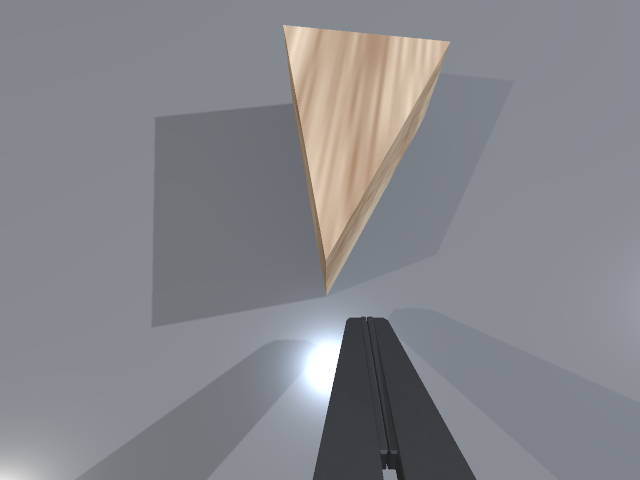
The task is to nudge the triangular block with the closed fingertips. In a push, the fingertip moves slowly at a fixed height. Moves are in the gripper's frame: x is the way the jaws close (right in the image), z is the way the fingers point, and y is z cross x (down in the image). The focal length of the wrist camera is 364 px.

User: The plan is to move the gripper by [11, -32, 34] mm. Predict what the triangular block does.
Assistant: It slides along with almost no turn.
